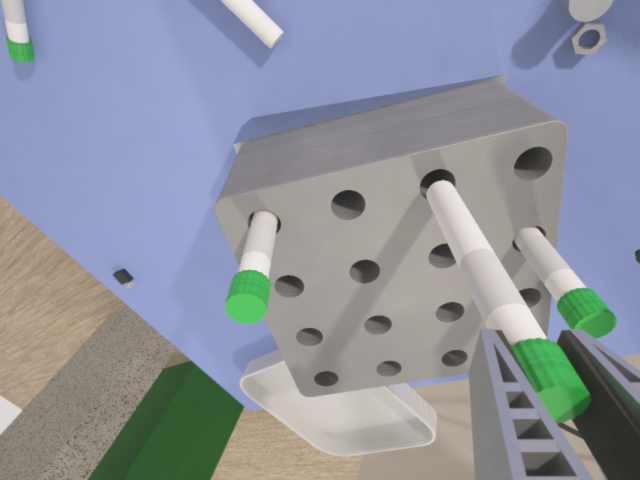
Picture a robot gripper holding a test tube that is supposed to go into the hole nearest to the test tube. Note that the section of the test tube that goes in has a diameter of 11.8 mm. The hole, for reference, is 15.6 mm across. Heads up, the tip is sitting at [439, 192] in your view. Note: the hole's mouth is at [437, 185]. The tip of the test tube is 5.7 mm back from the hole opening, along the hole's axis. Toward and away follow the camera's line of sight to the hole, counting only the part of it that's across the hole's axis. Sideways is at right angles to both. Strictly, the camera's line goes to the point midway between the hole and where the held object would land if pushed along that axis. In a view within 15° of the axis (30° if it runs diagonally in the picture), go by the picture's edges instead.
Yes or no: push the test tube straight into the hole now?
Yes. It's lined up and straight, so slide it straight in.
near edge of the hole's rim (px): [430, 171]
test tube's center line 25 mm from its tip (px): [456, 223]
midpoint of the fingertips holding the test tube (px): [522, 351]
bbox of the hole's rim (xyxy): [419, 169, 455, 200]
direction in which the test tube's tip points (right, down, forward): [0.00, -0.57, 0.82]
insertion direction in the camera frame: [0.00, -0.57, 0.82]
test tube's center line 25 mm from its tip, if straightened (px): [456, 223]
